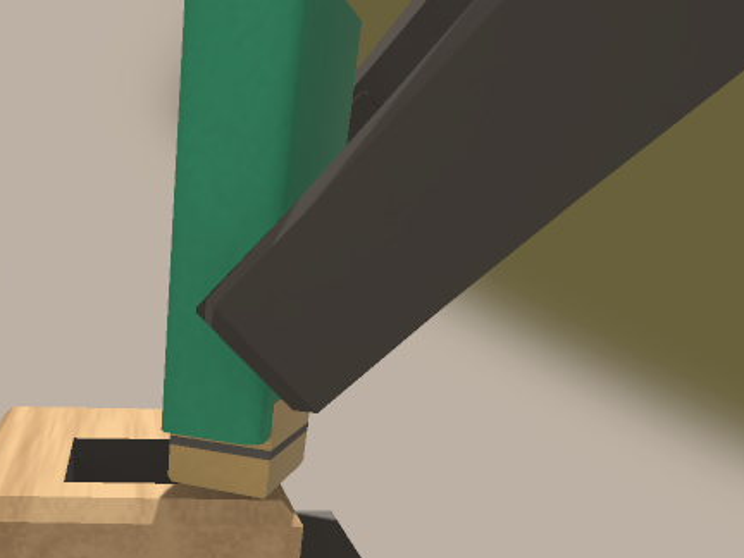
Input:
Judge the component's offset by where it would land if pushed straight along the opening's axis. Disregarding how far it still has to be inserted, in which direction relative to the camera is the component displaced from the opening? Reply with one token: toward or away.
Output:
toward

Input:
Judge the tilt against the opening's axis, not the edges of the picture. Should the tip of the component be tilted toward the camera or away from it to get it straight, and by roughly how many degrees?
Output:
Away from the camera, 2°

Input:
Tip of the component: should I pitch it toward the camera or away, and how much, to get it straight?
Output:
Away, 2°

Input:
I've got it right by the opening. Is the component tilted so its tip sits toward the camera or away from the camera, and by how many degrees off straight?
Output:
Tip toward the camera, 2°

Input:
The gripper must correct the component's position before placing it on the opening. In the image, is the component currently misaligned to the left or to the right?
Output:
To the right

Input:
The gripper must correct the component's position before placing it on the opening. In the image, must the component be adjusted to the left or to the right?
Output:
To the left
